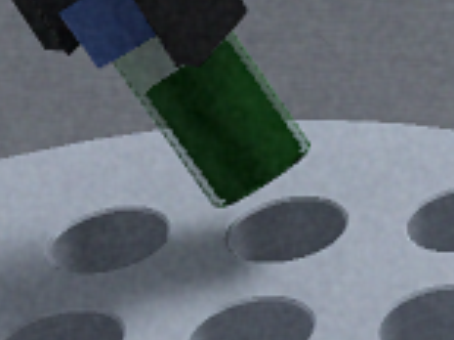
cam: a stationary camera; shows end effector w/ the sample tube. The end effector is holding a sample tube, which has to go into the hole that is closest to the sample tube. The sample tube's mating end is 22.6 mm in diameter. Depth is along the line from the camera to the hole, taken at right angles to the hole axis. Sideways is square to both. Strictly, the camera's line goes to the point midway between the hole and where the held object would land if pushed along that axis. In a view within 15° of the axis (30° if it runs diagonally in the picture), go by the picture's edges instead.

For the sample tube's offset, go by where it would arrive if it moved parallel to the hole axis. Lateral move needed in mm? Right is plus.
2.1 mm

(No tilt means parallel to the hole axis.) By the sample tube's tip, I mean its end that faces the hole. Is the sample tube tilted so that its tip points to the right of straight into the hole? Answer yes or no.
yes

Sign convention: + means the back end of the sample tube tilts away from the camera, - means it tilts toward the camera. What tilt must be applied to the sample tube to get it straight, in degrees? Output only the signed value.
-24

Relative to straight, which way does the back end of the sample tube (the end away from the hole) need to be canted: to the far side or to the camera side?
Camera side
